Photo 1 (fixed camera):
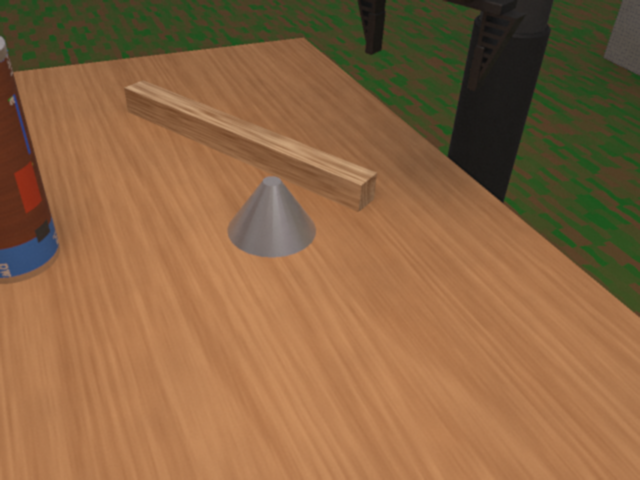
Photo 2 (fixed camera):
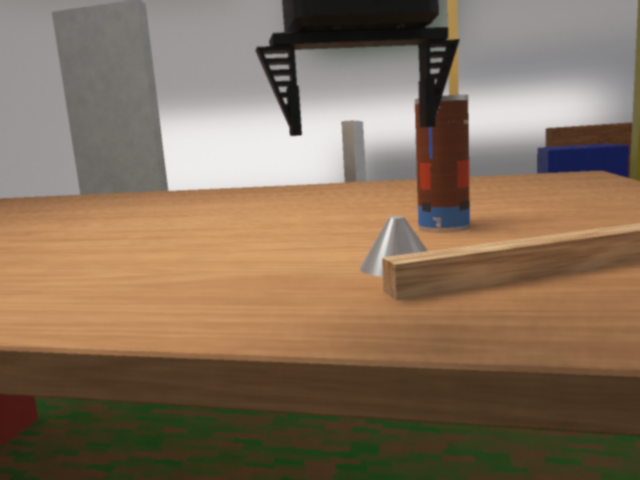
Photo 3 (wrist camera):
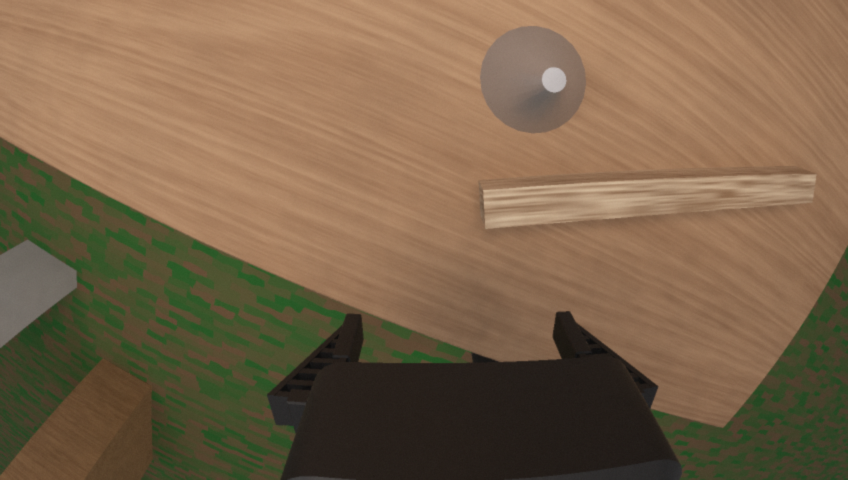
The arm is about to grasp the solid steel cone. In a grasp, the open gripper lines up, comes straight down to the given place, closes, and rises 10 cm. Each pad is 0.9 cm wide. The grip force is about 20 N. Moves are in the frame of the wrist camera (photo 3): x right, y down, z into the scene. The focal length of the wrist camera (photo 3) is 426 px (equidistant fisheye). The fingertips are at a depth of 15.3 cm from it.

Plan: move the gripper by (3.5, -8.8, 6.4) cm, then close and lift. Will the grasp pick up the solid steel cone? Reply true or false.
false

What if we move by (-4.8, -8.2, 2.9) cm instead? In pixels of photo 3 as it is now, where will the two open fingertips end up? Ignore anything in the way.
(271, 131) and (425, 124)

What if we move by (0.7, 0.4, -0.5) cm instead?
(380, 340) and (575, 336)

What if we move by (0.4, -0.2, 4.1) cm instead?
(382, 304) and (535, 302)

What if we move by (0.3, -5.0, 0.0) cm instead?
(371, 189) and (563, 189)
